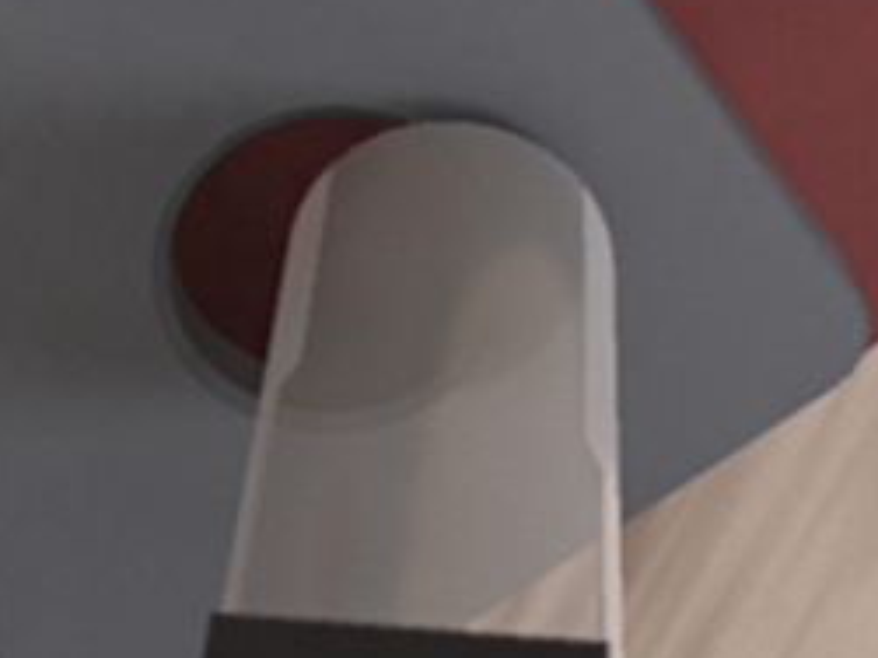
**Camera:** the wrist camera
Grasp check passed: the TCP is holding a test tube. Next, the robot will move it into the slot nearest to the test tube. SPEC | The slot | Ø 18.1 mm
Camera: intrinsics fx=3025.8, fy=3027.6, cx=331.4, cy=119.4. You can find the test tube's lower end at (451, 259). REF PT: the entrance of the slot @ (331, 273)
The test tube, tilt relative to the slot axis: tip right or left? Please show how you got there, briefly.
Tip at (451, 259)
30 mm back along its center line: (426, 565)
If it were straight, that would be at (495, 533)
The difference has a component of 72.1 px left
At about 22.03 px/mm, that's 72.1 / 22.03 = 3.3 mm
Its tail end leans asin(3.3 / 30) = 6° that way, so its tip points right
=> right

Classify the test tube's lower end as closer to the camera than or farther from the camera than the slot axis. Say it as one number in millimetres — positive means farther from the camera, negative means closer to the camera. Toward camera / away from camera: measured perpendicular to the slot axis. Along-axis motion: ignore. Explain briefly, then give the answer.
Tip at (451, 259), slot at (331, 273)
Gap along the axis ≈ 1.1 mm
Pushed straight in, it lands at (449, 251)
Its miss has a component of 8.3 px closer to the camera
Scale that way ≈ 16.6 px/mm
Offset = 8.3 / 16.6 = 0.5 mm
=> -0.5

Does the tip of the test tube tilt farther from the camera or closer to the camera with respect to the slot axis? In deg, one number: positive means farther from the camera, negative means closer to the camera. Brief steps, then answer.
Tip at (451, 259)
30 mm back along its center line: (426, 565)
If it were straight, that would be at (495, 533)
The difference has a component of 26.5 px farther from the camera
At about 19.27 px/mm, that's 26.5 / 19.27 = 1.4 mm
Its tail end leans asin(1.4 / 30) = 3° that way, so its tip points closer to the camera
=> -3

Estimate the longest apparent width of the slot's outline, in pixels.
328

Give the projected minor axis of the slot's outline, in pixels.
297

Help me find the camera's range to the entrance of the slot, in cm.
16.6 cm

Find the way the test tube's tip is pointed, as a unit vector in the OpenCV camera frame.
[0.07, -0.42, 0.90]

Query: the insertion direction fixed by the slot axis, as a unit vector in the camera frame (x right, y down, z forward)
[-0.03, -0.37, 0.93]

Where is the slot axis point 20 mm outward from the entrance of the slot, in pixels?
(343, 444)

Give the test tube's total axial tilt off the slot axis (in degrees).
7
